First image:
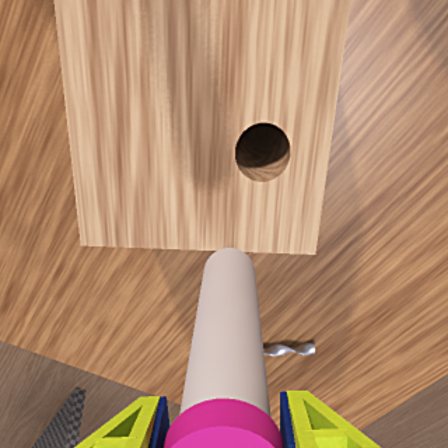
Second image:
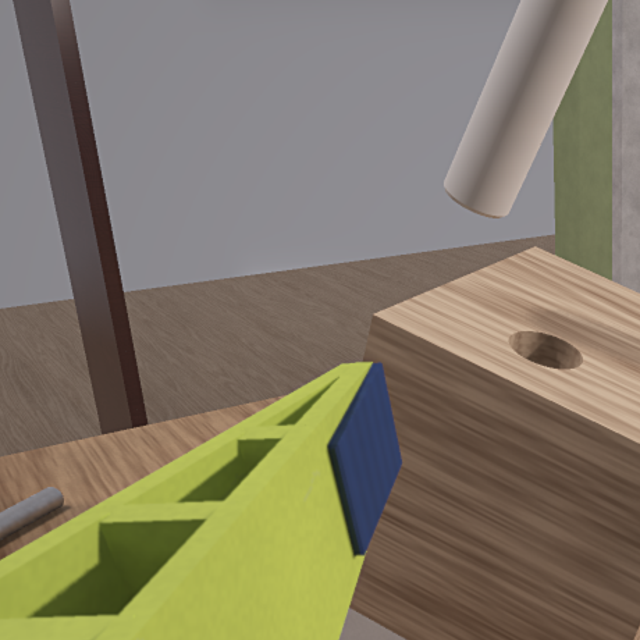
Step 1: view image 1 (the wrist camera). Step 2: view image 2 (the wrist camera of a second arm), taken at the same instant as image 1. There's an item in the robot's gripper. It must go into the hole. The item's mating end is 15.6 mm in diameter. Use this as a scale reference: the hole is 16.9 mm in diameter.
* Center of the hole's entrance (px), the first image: [262, 153]
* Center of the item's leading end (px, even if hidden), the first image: [229, 273]
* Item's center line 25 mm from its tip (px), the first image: [228, 298]
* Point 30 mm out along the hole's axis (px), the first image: [269, 183]
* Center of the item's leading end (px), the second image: [474, 201]
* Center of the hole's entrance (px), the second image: [546, 349]
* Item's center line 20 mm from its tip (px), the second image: [511, 120]
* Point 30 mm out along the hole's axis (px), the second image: [586, 222]
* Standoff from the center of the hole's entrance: 21 mm
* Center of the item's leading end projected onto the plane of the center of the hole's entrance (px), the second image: [452, 287]
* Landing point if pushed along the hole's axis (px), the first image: [228, 245]
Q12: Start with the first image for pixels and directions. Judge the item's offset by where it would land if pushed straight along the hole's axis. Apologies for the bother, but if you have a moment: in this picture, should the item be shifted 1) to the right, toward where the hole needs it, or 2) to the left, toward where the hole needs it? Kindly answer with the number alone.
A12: 1
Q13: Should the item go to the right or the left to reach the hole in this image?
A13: The right
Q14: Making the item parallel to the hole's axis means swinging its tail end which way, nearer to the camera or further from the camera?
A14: Further
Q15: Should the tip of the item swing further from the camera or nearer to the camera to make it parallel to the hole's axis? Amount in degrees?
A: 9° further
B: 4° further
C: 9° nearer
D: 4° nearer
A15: C
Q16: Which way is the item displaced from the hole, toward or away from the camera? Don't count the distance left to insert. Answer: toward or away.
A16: away
